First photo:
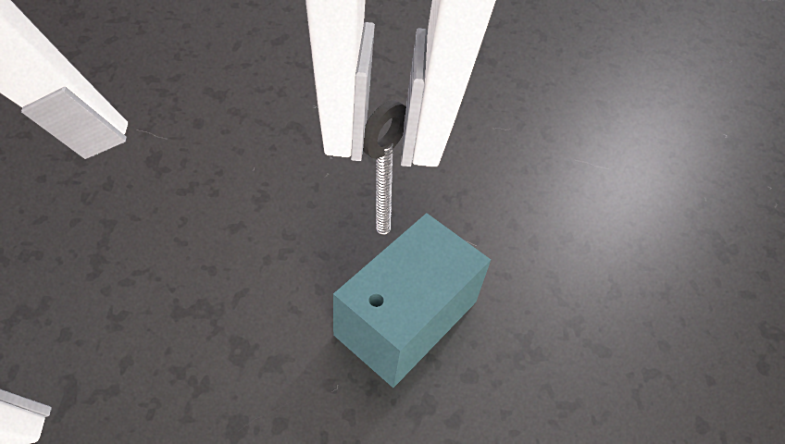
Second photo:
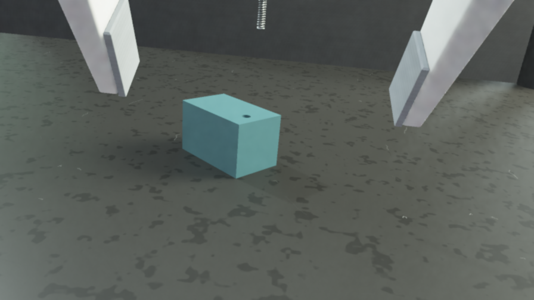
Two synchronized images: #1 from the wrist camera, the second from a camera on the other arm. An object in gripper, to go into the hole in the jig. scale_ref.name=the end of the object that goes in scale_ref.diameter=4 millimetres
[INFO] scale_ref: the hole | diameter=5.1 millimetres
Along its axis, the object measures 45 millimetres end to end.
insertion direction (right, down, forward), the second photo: [-0.08, 0.92, 0.38]
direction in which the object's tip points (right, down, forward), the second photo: [-0.08, 0.90, 0.43]
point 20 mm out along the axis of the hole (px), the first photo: (379, 267)
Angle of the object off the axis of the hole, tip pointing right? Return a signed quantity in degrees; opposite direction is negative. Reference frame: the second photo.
0
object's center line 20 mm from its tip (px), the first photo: (384, 181)
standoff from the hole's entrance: 4.57 cm
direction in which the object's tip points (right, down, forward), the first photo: [-0.01, 0.60, 0.80]
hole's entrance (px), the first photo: (376, 300)
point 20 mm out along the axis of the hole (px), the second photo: (248, 79)
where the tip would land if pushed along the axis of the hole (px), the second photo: (254, 117)
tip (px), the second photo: (260, 28)
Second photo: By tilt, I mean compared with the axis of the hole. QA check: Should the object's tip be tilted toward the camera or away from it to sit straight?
The tip should be tilted 3° toward the camera.
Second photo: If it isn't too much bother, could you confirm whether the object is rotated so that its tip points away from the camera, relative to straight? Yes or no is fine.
Yes
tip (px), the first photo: (383, 229)
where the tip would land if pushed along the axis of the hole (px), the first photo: (375, 311)
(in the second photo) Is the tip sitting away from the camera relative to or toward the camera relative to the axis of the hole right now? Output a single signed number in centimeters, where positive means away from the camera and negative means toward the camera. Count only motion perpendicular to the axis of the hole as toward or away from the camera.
-0.07
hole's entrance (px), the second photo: (246, 116)
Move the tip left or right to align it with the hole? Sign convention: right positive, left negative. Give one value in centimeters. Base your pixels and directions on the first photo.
0.00
